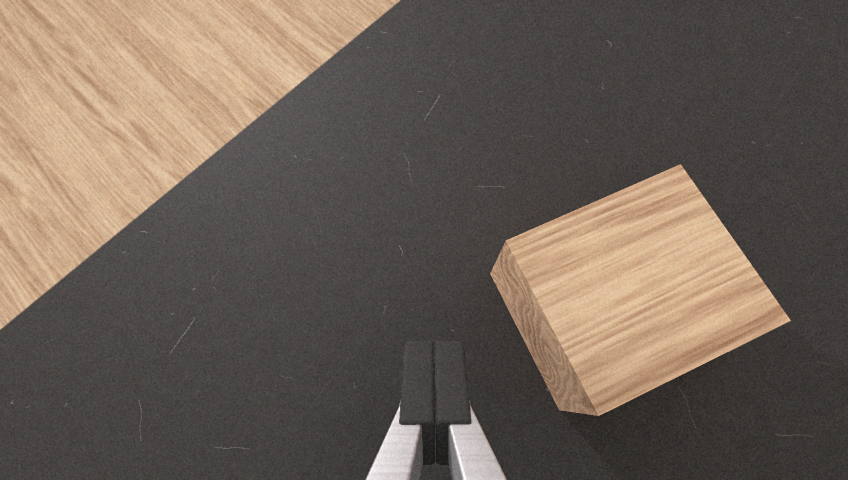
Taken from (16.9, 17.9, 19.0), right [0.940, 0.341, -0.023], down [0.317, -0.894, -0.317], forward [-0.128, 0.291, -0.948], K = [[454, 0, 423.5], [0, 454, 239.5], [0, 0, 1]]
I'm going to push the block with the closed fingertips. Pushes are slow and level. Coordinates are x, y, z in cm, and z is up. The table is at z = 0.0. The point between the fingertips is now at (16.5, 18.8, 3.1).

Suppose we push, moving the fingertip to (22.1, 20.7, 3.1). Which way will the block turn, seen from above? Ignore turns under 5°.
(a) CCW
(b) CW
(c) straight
a

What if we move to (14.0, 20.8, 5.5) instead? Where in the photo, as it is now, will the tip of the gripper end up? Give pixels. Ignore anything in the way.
(377, 263)

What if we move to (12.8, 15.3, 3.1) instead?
(289, 425)

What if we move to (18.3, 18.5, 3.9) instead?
(484, 389)
